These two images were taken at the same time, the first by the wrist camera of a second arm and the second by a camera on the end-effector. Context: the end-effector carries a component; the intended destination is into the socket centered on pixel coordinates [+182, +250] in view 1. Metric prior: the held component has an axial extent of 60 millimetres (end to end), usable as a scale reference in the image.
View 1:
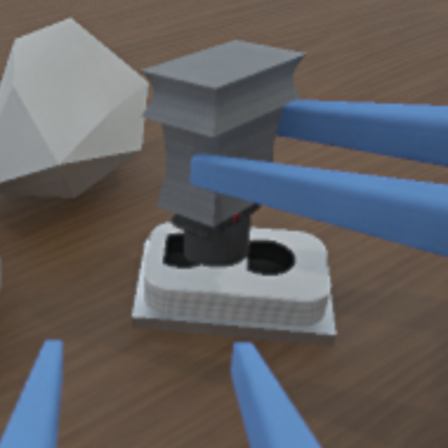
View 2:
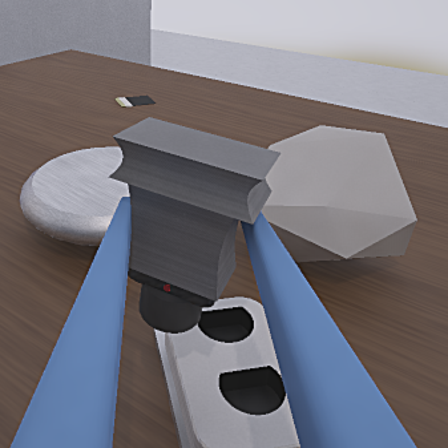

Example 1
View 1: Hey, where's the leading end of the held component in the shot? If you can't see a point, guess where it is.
(215, 252)

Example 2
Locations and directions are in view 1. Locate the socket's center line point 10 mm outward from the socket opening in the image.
(183, 226)

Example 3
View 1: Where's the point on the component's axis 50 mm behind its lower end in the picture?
(224, 96)

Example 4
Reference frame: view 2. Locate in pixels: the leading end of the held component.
(169, 312)

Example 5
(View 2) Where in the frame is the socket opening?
(225, 320)

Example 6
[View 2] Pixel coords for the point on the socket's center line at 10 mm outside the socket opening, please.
(226, 299)

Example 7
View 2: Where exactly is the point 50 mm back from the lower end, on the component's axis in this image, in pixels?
(193, 175)

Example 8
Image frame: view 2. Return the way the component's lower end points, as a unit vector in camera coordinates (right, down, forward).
[-0.14, 0.93, 0.35]

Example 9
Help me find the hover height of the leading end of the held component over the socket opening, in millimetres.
17.9 mm

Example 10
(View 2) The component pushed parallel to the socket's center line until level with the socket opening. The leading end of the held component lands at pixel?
(168, 352)

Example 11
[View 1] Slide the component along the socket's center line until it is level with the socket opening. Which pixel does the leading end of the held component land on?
(210, 295)

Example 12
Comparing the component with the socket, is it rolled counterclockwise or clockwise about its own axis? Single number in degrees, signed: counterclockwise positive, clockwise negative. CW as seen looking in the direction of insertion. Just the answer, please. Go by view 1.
-35

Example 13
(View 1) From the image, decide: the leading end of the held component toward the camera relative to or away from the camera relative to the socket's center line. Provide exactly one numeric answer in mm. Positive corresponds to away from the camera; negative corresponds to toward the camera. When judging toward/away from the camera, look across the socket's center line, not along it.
-24.1

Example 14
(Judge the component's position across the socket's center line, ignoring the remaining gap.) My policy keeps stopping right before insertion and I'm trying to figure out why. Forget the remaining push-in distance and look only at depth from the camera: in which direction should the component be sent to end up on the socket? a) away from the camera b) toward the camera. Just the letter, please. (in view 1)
a

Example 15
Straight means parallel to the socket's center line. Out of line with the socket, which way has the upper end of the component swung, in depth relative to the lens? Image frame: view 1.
Away from the lens

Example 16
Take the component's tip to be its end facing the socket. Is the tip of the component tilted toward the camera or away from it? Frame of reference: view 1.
toward

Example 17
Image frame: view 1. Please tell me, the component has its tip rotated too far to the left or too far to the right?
Too far to the right.

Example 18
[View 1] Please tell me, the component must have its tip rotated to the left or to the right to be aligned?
To the left.

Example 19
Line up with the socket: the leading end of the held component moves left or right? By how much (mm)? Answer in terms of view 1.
Left, 10.9 mm
